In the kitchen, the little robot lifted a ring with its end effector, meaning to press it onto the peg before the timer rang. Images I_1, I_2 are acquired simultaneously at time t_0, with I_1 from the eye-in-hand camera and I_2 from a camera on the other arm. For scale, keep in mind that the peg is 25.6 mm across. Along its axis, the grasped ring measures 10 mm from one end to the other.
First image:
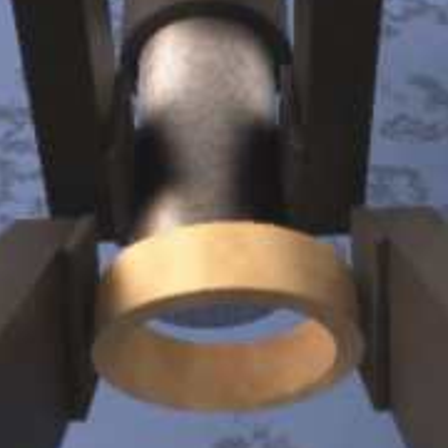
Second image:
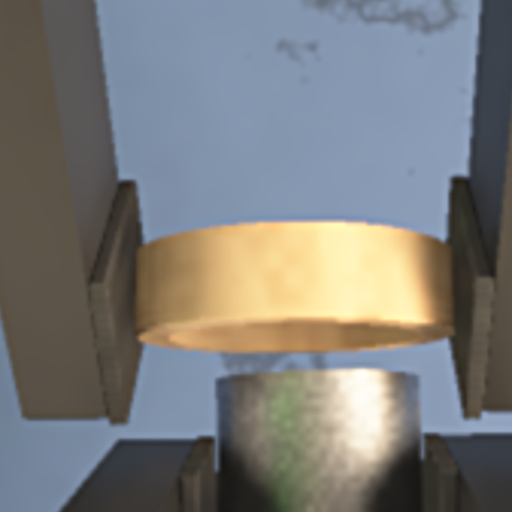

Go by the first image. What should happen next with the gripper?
Move the ring 2.5 mm to the left and 5.8 mm further from the camera. Then slide it straight on.
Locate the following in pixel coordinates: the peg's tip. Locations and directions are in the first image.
x=210, y=289
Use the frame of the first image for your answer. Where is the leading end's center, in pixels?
x=226, y=295
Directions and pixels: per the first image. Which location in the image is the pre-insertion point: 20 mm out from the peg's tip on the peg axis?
x=211, y=413
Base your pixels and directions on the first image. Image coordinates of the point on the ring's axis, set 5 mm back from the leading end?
x=227, y=325
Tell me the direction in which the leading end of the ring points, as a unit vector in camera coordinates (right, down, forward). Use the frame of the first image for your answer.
[-0.03, -0.75, 0.66]
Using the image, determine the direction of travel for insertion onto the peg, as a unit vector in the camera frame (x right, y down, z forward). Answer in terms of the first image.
[-0.03, -0.75, 0.66]
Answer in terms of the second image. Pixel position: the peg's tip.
x=317, y=378
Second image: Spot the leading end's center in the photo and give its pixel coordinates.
x=296, y=338
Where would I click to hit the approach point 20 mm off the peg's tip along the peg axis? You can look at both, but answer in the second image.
x=315, y=221
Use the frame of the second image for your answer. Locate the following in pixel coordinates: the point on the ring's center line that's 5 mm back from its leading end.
x=295, y=296
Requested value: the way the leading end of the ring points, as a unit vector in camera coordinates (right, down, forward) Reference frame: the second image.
[0.02, 0.99, -0.13]
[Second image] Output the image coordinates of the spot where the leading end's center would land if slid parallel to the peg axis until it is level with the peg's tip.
x=296, y=375
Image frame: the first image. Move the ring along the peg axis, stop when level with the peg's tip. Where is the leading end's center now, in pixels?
x=225, y=269
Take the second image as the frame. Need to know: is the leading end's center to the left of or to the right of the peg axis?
left
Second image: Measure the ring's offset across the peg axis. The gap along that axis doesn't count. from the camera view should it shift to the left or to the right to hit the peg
to the right
